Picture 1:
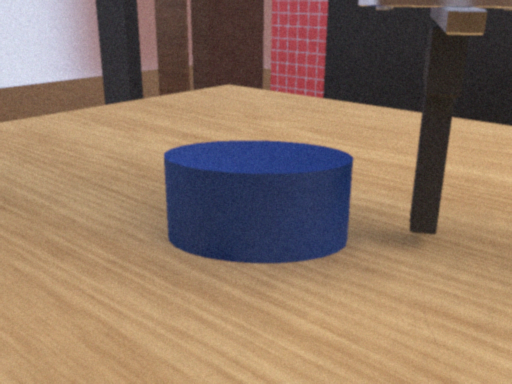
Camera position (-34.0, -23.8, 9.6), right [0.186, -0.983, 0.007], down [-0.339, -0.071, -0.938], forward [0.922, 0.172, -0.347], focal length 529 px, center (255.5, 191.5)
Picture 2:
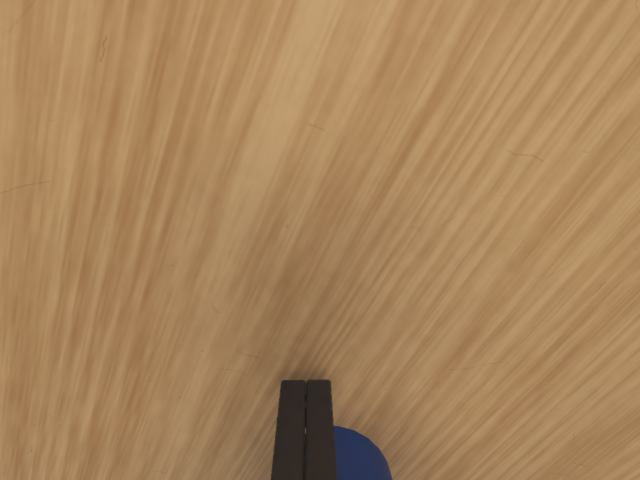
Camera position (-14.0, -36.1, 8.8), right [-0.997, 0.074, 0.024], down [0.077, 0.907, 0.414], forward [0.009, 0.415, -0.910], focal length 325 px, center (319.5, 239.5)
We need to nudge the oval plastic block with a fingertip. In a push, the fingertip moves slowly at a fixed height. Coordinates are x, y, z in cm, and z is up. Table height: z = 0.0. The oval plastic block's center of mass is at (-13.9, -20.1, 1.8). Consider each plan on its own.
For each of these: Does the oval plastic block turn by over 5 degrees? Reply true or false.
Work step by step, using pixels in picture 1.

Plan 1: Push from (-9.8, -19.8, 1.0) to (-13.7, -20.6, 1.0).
Center of mass: (257, 197)
Path: (266, 182) to (269, 213)
Looking along the push, its line passes 0.5 cm left of the center of mass.
Pushing on the left turns it clockwise.
Answer: true

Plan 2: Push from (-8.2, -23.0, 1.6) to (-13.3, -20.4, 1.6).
Center of mass: (257, 197)
Path: (334, 166) to (267, 198)
The line of the push goes through the center of mass.
That leaves almost no lever to turn it.
Answer: false

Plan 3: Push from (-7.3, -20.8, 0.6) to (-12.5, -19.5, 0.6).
Center of mass: (257, 197)
Path: (292, 175) to (249, 210)
Looking along the push, its line passes 0.9 cm right of the center of mass.
Pushing on the right turns it counterclockwise.
Answer: true

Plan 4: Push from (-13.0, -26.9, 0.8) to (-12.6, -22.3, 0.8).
Center of mass: (257, 197)
Path: (422, 225) to (311, 213)
Looking along the push, its line passes 1.5 cm right of the center of mass.
Pushing on the right turns it counterclockwise.
Answer: true

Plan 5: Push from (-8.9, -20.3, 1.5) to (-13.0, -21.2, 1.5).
Center of mass: (257, 197)
Path: (279, 168) to (285, 198)
Looking along the push, its line passes 1.2 cm left of the center of mass.
Pushing on the left turns it clockwise.
Answer: true

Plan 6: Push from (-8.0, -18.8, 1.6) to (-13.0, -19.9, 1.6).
Center of mass: (257, 197)
Path: (253, 160) to (255, 195)
The line of the push goes through the center of mass.
That leaves almost no lever to turn it.
Answer: false

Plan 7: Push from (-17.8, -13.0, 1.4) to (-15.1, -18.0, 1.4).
Center of mass: (257, 197)
Path: (50, 228) to (199, 212)
The line of the push goes through the center of mass.
That leaves almost no lever to turn it.
Answer: false

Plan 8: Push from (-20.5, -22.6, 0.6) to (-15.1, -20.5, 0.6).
Center of mass: (257, 197)
Path: (300, 318) to (262, 236)
The line of the push goes through the center of mass.
That leaves almost no lever to turn it.
Answer: false
